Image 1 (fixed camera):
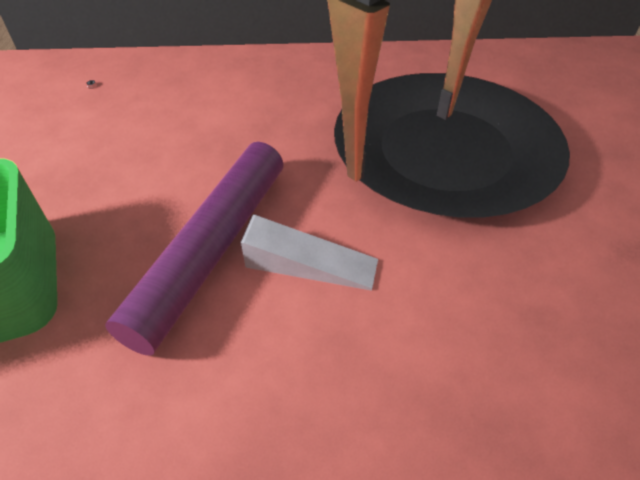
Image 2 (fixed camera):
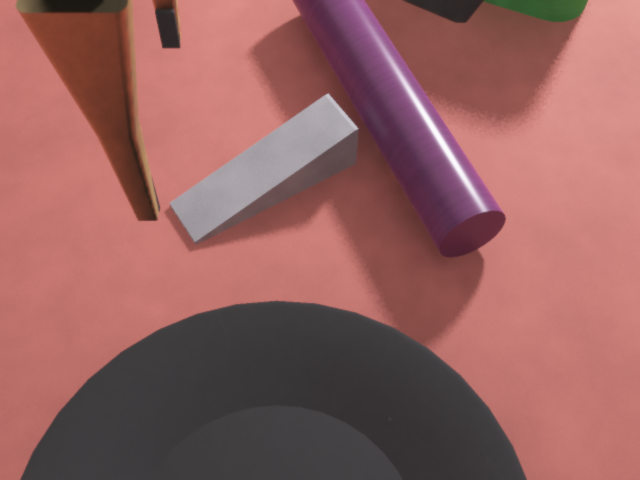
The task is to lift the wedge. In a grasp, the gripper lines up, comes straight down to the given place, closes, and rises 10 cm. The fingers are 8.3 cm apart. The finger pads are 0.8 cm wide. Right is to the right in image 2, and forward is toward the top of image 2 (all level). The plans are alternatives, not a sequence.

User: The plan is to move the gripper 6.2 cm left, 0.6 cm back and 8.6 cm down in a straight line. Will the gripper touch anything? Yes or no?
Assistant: No

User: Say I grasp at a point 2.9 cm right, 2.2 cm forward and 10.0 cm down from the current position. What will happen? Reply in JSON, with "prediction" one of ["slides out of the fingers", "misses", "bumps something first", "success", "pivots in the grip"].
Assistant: {"prediction": "bumps something first"}

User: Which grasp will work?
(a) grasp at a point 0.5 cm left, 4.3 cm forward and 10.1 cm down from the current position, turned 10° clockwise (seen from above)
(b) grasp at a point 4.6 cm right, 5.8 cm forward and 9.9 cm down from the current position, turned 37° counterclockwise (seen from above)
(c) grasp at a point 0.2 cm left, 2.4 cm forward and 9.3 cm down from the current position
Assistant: (b)

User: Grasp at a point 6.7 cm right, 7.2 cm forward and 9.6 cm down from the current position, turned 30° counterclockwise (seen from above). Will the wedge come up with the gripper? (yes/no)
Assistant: yes

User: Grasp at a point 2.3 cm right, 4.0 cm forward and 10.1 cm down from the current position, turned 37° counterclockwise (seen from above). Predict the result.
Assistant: It's held firmly, and lifts cleanly.

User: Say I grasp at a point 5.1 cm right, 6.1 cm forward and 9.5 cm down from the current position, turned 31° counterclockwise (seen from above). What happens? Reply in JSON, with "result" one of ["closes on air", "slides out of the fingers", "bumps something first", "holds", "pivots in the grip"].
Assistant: {"result": "holds"}
